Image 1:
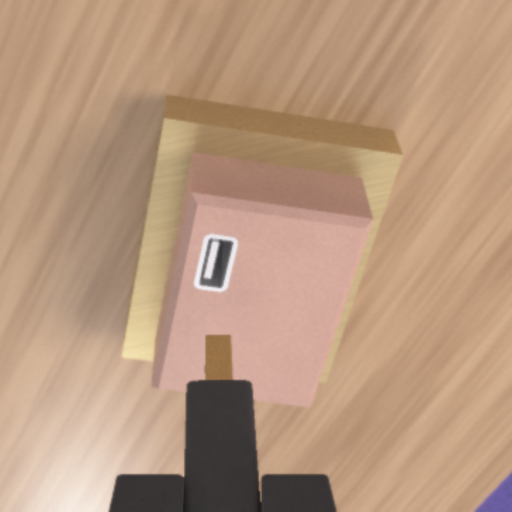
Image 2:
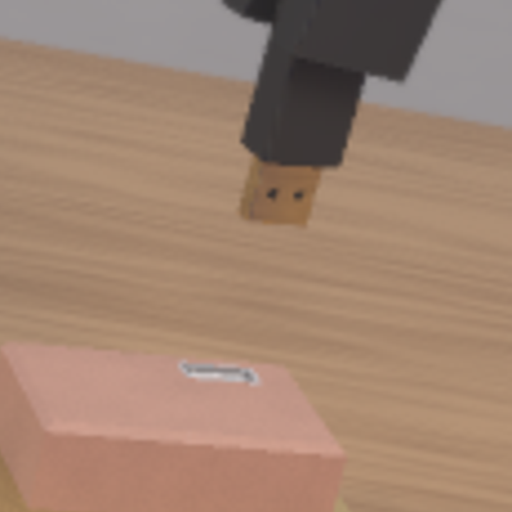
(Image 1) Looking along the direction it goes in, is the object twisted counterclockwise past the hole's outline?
Yes.
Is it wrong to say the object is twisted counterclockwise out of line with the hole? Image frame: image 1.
No
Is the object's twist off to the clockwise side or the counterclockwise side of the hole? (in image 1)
counterclockwise
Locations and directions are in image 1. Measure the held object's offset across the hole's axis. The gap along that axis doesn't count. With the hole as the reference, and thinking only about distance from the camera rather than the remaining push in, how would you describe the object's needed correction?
Further from the camera
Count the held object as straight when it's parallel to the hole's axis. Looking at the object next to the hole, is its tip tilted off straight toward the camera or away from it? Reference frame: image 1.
Its tip is tilted off away from the camera.
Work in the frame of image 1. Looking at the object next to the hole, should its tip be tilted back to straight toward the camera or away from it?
Its tip should be tilted back toward the camera.
